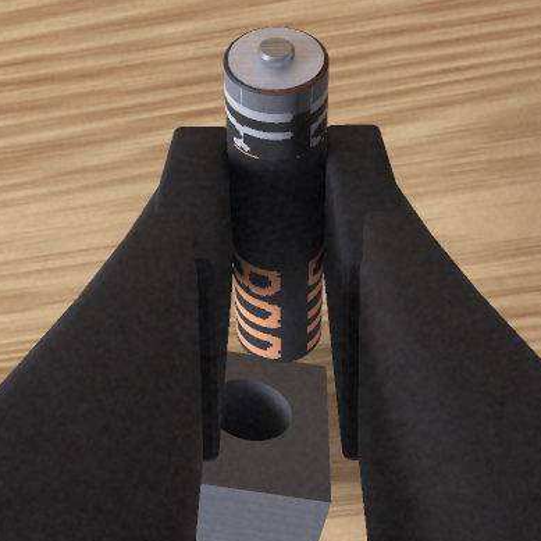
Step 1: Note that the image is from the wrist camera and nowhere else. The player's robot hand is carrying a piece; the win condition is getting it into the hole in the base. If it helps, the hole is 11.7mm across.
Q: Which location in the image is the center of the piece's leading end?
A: (279, 330)
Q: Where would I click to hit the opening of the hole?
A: (249, 409)
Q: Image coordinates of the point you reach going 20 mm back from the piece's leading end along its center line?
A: (277, 221)
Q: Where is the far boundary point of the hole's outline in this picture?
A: (257, 381)
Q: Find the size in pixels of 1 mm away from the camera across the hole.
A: 5.1
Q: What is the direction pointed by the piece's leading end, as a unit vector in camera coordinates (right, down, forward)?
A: [0.01, 0.69, 0.72]
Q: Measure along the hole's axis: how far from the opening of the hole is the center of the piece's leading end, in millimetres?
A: 19.4 mm
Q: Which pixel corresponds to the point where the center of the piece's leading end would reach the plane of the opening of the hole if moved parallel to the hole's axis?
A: (249, 441)
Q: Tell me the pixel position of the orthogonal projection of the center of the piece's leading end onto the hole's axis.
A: (278, 300)
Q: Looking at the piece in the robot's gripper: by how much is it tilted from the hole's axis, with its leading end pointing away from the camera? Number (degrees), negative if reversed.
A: 14
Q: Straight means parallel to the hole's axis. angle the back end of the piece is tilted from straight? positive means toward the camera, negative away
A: +14°
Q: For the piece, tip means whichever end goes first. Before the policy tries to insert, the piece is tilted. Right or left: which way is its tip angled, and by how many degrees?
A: Right, 10 degrees
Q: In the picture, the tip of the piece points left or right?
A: right
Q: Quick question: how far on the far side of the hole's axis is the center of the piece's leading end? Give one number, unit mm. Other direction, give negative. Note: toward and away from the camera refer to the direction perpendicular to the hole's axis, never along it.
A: -5.9
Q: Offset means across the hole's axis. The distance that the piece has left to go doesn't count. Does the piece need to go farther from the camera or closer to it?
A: Farther from the camera, by 5.9 mm.
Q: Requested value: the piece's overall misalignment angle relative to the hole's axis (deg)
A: 17
